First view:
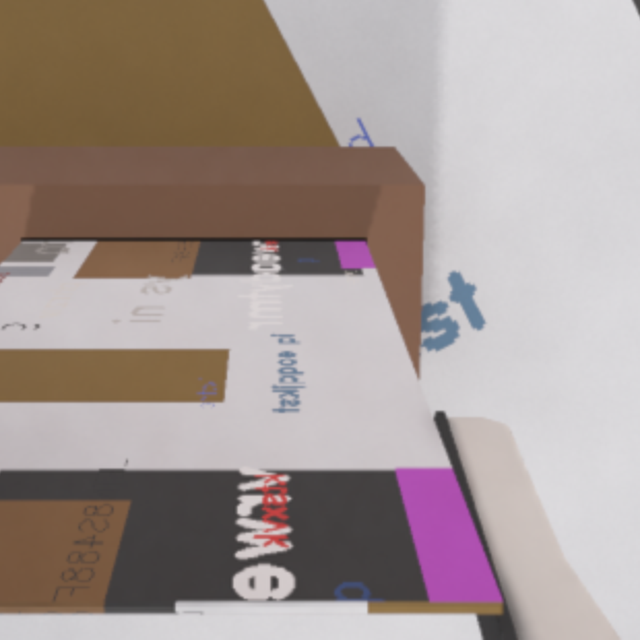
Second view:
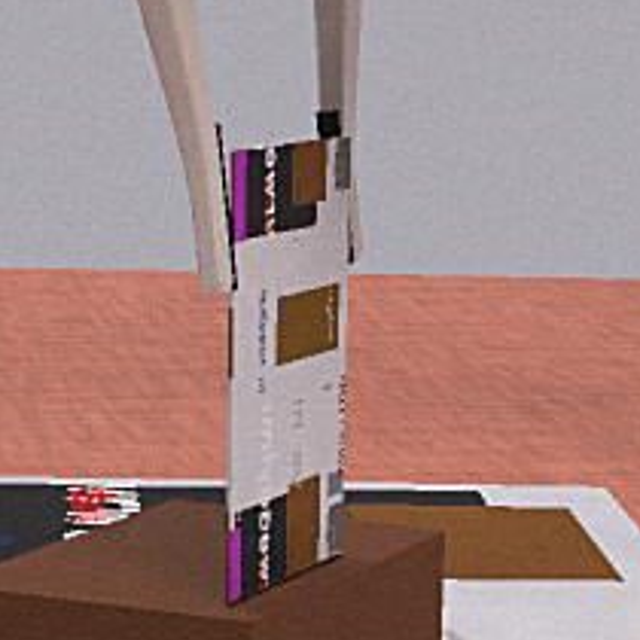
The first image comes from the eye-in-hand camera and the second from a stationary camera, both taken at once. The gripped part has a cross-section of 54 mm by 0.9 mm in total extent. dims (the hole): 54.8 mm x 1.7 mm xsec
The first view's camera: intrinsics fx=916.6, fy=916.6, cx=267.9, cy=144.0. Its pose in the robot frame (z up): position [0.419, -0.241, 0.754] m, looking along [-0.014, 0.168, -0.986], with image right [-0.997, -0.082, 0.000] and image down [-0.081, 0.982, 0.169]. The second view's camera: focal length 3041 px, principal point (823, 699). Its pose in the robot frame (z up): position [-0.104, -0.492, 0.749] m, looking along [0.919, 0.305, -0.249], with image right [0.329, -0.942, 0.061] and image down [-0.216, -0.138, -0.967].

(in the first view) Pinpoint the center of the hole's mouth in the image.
(194, 243)
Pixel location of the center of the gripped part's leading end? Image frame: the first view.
(193, 244)
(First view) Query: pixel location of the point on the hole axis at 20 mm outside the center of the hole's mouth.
(182, 283)
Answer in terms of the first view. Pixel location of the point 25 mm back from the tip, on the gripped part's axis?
(178, 297)
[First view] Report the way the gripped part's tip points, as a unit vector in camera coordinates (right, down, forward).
[0.00, -0.17, 0.99]
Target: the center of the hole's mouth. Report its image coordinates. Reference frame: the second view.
(285, 580)
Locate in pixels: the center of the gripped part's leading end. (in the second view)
(285, 576)
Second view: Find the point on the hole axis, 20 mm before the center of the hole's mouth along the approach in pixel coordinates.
(287, 482)
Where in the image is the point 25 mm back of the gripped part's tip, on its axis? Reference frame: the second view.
(287, 453)
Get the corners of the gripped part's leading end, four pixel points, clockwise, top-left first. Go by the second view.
(228, 601), (335, 553), (339, 553), (232, 601)
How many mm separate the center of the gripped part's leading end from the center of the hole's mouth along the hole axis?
0.8 mm
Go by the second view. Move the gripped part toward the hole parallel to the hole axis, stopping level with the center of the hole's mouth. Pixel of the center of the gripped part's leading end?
(285, 580)
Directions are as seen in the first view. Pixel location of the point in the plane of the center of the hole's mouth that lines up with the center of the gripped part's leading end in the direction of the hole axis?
(194, 243)
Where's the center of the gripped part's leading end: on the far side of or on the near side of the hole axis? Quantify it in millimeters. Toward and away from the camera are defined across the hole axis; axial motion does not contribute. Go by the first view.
0.0 mm
